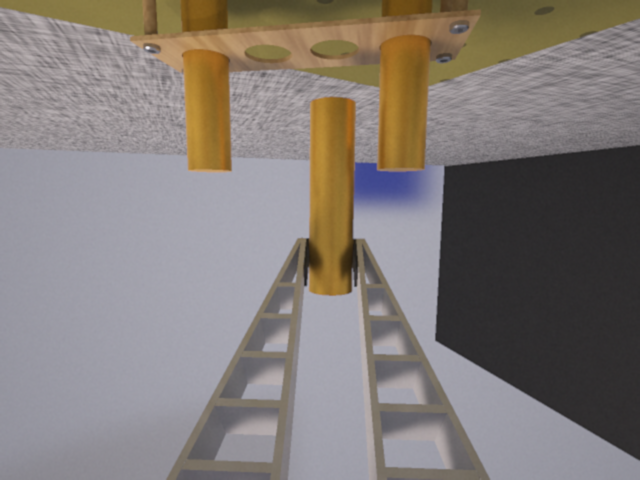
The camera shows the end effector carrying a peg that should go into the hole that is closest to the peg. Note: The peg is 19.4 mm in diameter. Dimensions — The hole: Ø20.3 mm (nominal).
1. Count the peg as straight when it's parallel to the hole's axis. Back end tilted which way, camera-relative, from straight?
Toward the camera.
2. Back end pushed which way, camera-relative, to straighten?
Away from the camera.
